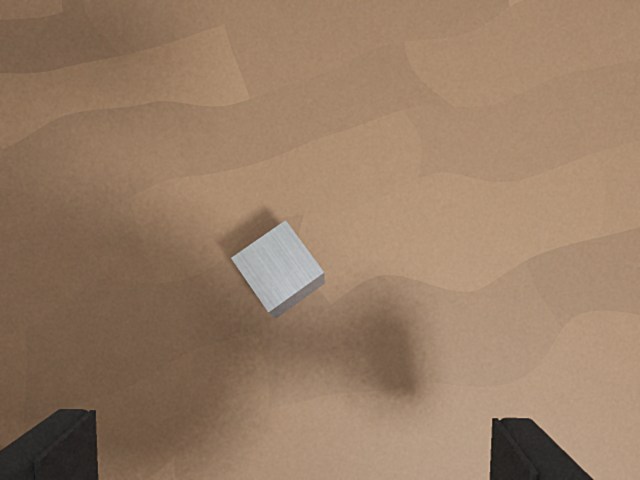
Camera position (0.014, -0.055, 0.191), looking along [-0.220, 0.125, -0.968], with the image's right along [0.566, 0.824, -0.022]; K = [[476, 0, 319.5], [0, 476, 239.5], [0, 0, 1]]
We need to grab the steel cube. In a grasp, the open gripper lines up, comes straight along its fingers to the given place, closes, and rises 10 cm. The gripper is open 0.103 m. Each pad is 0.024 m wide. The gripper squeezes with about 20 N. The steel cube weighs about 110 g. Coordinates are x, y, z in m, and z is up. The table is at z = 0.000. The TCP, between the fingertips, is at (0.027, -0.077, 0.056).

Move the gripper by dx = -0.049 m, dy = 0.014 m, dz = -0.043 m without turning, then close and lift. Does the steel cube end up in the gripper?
Yes

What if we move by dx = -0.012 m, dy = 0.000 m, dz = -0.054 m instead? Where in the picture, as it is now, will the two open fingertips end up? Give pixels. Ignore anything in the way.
(151, 399) and (423, 405)

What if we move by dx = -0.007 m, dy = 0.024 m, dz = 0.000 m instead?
(164, 376) and (543, 383)

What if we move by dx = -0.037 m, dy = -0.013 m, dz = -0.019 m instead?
(35, 362) and (360, 368)

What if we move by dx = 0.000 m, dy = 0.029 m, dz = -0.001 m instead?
(192, 388) and (571, 395)

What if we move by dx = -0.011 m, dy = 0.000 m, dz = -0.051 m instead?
(149, 402) and (426, 407)
